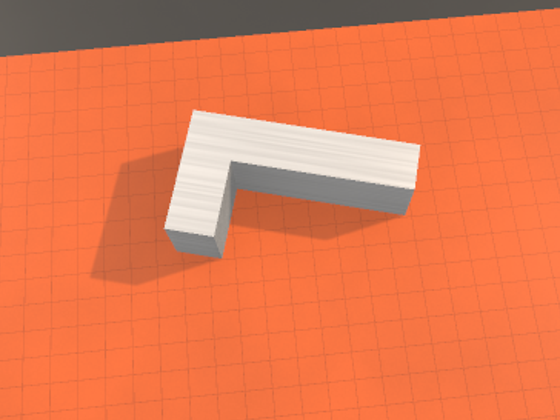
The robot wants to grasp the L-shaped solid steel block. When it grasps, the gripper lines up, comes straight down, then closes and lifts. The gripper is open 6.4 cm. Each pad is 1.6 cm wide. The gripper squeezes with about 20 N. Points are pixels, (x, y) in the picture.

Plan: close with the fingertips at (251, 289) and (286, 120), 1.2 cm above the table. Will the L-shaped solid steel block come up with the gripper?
Yes.
